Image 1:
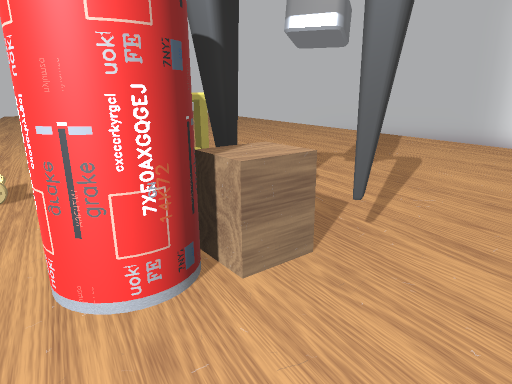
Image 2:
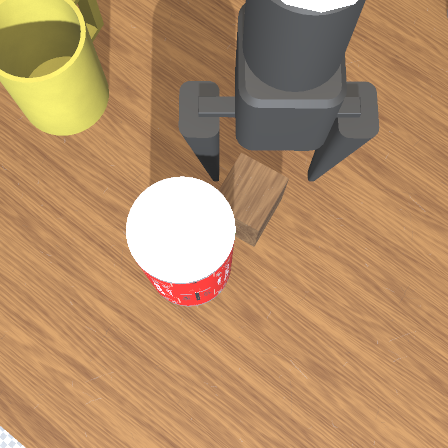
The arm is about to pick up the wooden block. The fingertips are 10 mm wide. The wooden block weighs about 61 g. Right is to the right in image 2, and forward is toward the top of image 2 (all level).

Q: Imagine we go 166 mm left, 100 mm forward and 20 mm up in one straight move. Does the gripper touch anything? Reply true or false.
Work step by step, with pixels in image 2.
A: Path of the gripper's tip: [263, 176] to [52, 46]
Height above the table: 29 mm to 50 mm
After 105 mm, a finger hits the mug at [73, 61].
Answer: true
